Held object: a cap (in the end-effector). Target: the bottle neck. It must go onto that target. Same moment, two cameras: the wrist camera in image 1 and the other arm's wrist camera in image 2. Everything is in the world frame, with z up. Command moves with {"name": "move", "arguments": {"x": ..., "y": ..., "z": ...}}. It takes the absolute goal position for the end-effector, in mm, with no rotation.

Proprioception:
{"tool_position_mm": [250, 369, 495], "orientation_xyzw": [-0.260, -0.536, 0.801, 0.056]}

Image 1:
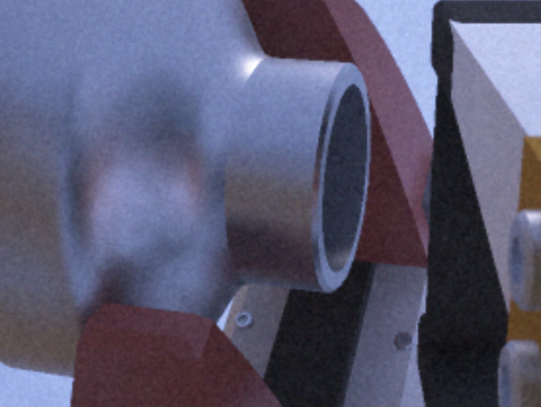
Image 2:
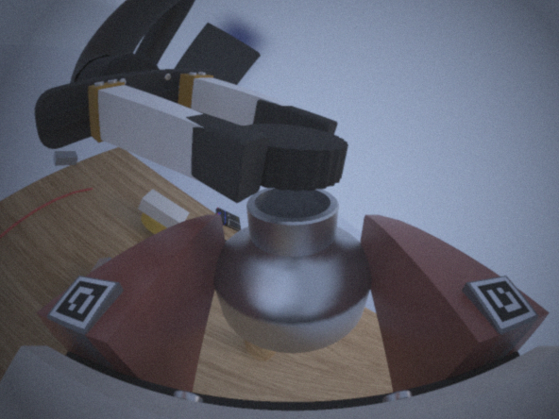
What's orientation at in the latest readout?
[-0.260, -0.536, 0.801, 0.056]
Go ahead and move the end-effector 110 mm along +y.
{"name": "move", "arguments": {"x": 250, "y": 479, "z": 495}}
